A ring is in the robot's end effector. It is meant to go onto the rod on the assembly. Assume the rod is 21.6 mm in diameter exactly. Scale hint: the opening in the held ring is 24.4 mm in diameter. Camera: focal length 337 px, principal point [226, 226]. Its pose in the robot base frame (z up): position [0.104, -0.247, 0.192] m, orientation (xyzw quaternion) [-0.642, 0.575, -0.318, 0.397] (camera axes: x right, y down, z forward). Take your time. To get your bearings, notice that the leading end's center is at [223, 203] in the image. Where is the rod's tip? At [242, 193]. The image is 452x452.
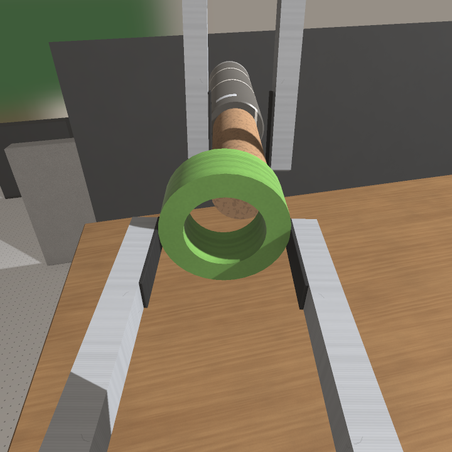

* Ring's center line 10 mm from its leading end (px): [224, 220]
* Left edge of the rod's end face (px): [211, 196]
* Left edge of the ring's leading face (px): [166, 207]
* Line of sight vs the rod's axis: 31 degrees
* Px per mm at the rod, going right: 2.9
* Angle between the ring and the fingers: 1 degree
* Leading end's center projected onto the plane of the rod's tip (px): [223, 193]

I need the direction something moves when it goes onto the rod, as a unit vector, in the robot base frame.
[0.98, 0.15, 0.13]

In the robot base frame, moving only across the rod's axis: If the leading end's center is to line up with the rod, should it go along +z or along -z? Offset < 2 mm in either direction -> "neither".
neither

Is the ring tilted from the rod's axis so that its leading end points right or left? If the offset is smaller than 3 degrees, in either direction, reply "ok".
ok

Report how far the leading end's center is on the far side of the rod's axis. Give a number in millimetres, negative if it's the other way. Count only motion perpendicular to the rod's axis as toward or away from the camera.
-0.5

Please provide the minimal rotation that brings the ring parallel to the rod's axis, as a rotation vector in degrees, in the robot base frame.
[0, 0, 0]
